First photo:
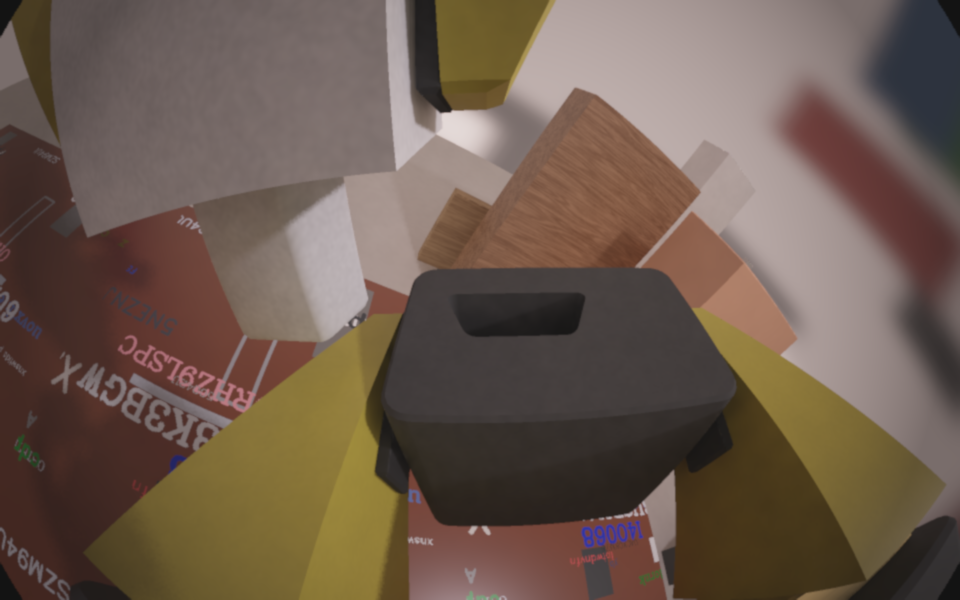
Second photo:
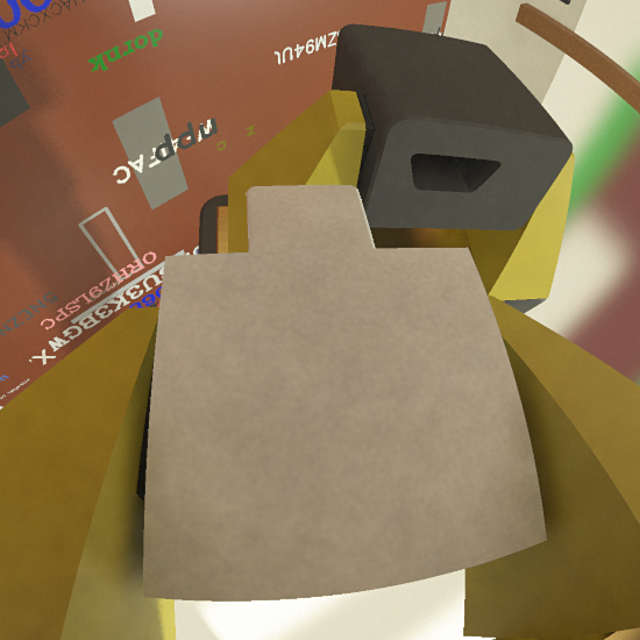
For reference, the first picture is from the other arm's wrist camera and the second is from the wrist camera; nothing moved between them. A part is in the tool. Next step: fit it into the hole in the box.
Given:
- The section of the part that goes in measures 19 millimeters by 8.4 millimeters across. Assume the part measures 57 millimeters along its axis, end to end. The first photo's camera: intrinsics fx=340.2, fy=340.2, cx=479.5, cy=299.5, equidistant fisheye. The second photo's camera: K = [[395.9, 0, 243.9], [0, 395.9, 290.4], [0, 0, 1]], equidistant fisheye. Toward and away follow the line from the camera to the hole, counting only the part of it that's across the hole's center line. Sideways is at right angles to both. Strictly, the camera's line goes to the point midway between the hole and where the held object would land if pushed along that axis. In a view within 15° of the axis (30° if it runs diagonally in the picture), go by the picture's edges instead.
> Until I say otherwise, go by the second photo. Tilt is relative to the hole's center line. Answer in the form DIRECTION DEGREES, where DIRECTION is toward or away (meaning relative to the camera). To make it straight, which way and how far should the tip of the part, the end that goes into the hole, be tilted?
toward 2
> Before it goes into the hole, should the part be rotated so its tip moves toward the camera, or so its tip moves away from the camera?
It should be rotated so its tip moves toward the camera.
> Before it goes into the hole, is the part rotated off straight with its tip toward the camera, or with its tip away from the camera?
It's rotated with its tip away from the camera.
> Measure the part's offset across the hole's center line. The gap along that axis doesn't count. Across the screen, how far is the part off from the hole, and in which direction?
28.1 mm to the left
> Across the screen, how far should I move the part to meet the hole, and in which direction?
28.1 mm to the right
